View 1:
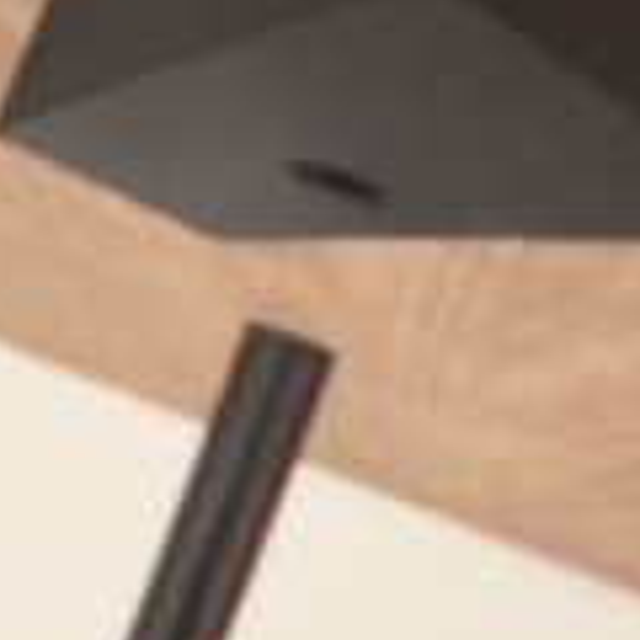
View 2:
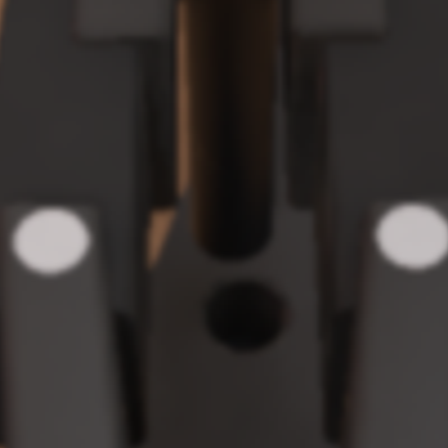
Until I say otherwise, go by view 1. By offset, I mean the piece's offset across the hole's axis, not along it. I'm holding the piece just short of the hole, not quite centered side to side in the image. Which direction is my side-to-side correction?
Leftward.

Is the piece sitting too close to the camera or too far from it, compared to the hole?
Too far
